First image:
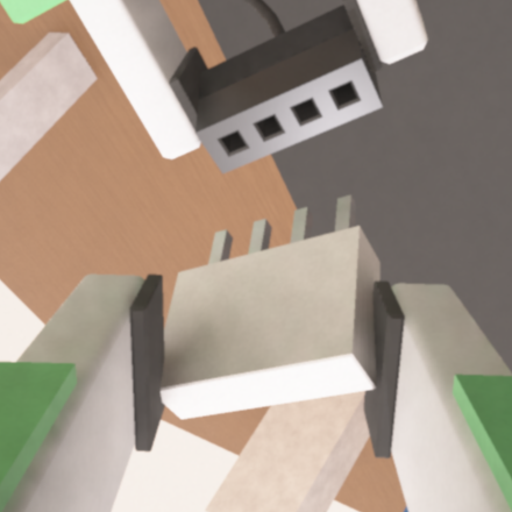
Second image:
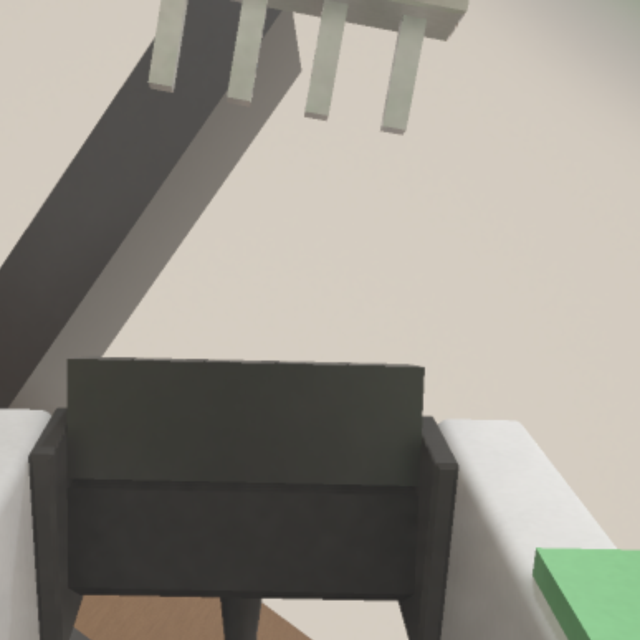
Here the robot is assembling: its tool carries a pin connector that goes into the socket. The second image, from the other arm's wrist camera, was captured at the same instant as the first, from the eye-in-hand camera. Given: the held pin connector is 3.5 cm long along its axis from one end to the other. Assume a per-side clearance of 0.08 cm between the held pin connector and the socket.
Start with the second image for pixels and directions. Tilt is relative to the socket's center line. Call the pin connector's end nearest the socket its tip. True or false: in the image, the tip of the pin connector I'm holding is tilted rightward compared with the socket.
False

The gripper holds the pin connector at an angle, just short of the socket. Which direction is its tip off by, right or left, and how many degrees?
Left, 9 degrees

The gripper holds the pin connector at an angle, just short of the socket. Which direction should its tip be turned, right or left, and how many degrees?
Right, 9 degrees

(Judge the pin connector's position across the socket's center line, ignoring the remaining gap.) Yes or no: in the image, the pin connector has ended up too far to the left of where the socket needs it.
No

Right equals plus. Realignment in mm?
-3 mm

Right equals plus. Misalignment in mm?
3 mm

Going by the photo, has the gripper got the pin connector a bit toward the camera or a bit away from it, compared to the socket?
A bit away from the camera, 2 mm.

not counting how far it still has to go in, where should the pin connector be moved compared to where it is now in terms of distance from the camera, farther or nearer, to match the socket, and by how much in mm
nearer, 2 mm

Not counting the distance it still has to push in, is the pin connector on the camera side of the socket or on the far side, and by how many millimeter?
On the far side, 2 mm.
